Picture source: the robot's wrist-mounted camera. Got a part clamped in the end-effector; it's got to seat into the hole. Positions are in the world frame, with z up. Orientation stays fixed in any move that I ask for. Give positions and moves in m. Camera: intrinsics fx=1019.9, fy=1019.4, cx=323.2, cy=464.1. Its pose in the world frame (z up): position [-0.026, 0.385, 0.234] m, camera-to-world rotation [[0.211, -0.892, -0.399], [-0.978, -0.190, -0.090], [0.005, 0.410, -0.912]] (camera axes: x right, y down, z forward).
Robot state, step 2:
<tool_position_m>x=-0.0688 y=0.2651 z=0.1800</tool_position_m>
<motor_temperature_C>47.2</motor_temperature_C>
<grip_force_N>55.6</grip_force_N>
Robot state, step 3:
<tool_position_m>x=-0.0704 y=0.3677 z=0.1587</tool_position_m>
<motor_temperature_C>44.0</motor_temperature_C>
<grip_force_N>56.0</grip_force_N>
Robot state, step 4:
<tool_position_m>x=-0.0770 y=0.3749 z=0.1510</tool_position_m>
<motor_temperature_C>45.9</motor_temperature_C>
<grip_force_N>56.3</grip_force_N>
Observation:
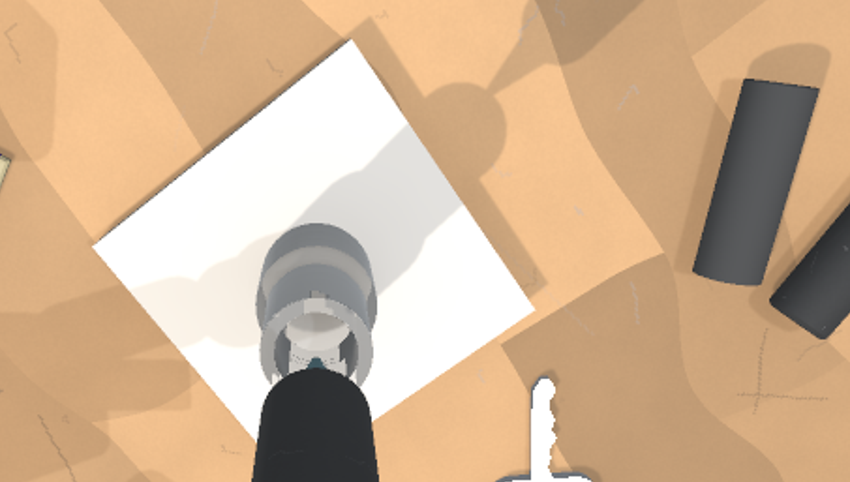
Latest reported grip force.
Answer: 56.3 N

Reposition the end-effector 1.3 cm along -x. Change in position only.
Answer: x=-0.0130 y=0.0000 z=0.0000

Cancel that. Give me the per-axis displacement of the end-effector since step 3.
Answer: x=-0.0066 y=0.0072 z=-0.0077
